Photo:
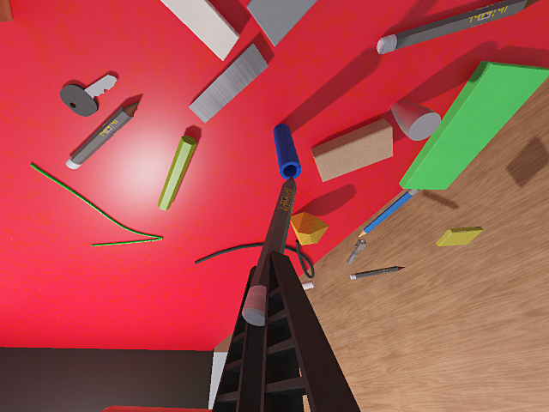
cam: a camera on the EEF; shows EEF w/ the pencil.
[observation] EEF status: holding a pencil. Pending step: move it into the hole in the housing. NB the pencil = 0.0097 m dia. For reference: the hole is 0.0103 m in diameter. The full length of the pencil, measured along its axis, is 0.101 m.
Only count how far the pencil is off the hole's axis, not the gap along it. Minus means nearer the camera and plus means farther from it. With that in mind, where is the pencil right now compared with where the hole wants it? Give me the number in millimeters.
+1.5 mm
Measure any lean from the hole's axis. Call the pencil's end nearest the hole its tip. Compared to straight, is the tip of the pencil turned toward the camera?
No
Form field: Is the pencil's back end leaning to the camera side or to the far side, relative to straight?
The back end leans 14° to the camera side.
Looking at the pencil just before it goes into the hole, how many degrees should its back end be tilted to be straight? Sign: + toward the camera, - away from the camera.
-14°
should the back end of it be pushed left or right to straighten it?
right
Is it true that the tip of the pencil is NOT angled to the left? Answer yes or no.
yes
